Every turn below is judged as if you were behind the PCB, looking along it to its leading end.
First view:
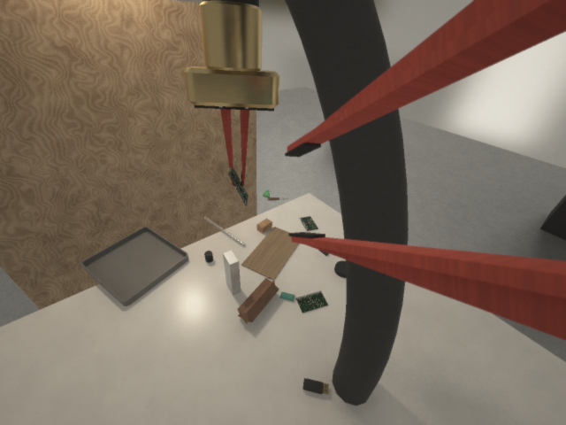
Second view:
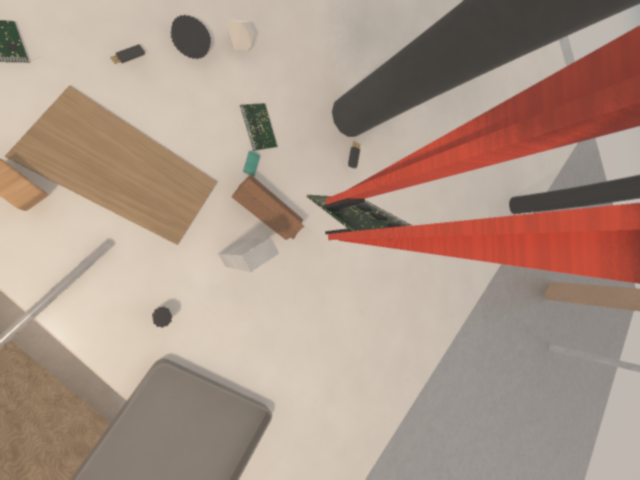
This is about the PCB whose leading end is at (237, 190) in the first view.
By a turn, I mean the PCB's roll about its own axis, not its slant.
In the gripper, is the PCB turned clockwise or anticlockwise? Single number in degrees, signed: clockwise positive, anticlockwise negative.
25
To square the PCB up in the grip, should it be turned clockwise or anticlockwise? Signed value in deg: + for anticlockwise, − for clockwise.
25
